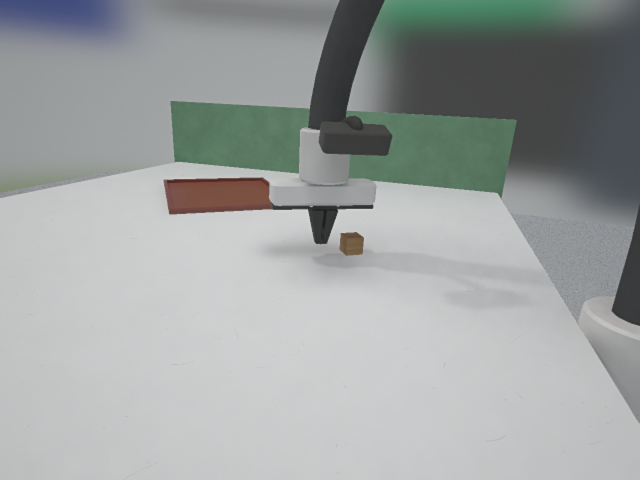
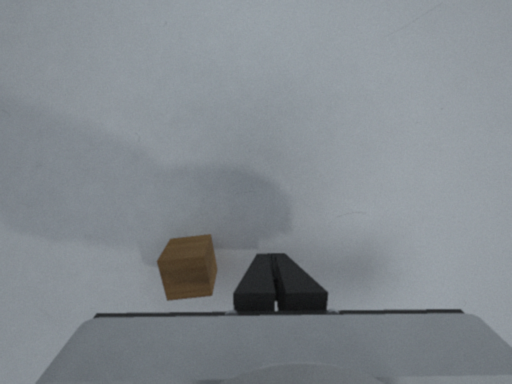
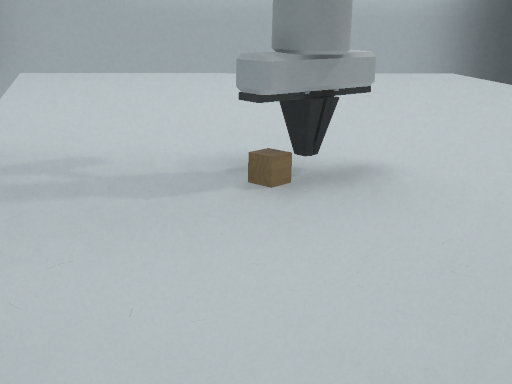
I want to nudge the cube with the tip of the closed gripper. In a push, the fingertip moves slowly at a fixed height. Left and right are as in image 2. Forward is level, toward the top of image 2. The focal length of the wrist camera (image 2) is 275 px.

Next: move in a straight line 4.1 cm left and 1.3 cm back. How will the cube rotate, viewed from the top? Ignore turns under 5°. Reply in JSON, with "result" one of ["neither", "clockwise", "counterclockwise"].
{"result": "clockwise"}

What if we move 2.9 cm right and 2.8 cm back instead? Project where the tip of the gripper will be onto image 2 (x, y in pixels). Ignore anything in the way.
[319, 305]
